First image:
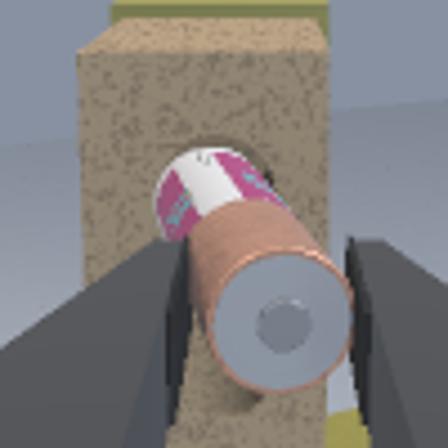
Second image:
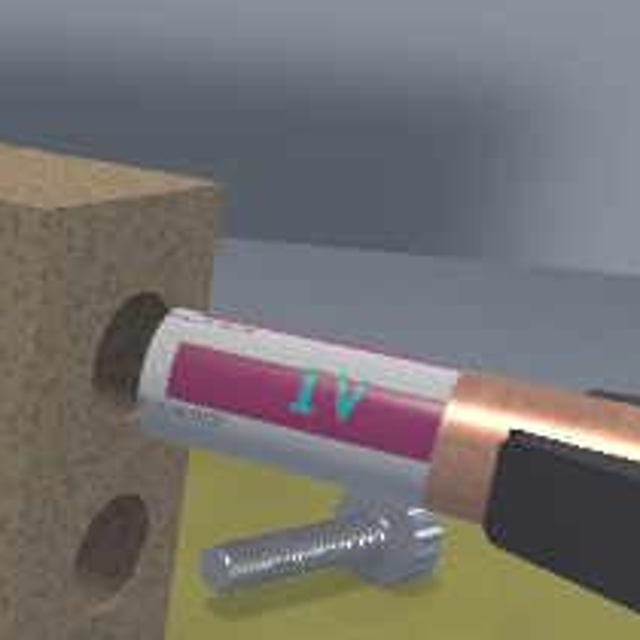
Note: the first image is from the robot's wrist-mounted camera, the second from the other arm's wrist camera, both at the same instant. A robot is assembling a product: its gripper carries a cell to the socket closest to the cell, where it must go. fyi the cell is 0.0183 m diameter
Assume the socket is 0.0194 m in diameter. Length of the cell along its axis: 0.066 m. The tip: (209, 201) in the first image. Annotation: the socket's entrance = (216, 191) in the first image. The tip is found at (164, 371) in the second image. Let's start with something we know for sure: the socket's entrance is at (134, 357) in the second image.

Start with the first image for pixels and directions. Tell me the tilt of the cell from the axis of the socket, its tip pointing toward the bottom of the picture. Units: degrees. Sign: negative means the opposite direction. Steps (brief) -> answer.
Tip at (209, 201)
50 mm back along its center line: (261, 287)
If it were straight, that would be at (193, 285)
The difference has a component of 3.4 px toward the bottom of the picture
At about 7.52 px/mm, that's 3.4 / 7.52 = 0.5 mm
Its rear end leans asin(0.5 / 50) = 1° that way, so its tip points toward the top of the picture
=> -1

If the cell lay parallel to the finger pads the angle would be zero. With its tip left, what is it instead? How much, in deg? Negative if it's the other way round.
10

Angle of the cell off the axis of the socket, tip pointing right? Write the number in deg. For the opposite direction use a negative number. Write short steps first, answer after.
Tip at (209, 201)
50 mm back along its center line: (261, 287)
If it were straight, that would be at (193, 285)
The difference has a component of 68.2 px right
At about 7.82 px/mm, that's 68.2 / 7.82 = 8.7 mm
Its rear end leans asin(8.7 / 50) = 10° that way, so its tip points left
=> -10
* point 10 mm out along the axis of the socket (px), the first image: (214, 204)
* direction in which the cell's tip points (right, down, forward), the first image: [-0.17, -0.28, 0.95]
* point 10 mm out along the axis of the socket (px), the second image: (193, 375)
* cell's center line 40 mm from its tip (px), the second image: (459, 443)
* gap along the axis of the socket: 5.9 mm
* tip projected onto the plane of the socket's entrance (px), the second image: (129, 361)
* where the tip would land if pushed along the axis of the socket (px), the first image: (211, 193)

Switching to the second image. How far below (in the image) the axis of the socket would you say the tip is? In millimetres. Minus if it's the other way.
0.7

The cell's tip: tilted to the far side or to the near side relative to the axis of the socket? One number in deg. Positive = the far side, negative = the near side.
-10
